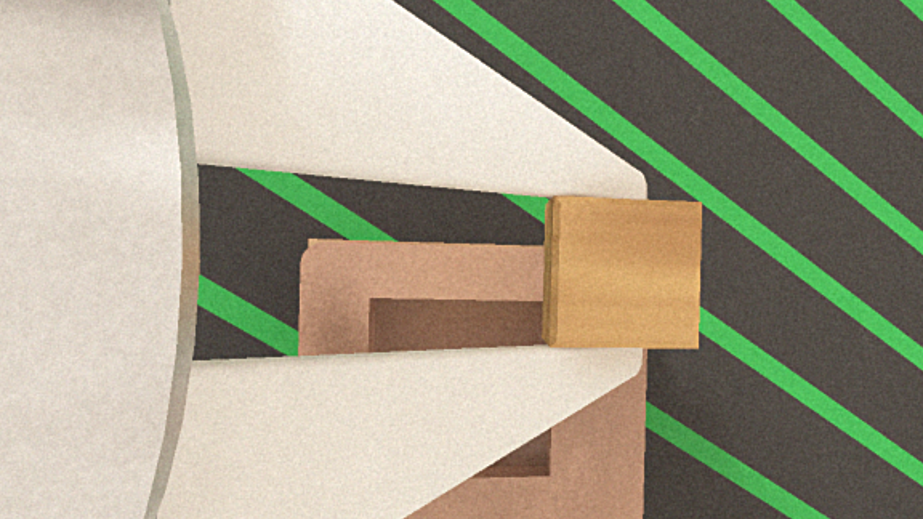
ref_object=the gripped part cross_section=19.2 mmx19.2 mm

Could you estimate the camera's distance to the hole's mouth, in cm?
16.1 cm
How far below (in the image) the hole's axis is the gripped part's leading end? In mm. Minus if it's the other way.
-17.3
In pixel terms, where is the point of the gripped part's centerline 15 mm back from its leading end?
(622, 273)
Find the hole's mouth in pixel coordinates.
(461, 389)
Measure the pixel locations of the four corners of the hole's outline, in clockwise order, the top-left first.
(369, 297), (554, 301), (550, 476), (364, 480)
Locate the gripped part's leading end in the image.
(609, 272)
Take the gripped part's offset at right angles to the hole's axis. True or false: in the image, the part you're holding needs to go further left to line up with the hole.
True
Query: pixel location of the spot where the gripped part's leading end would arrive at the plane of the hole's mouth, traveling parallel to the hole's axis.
(604, 272)
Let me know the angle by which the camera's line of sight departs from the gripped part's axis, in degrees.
6°
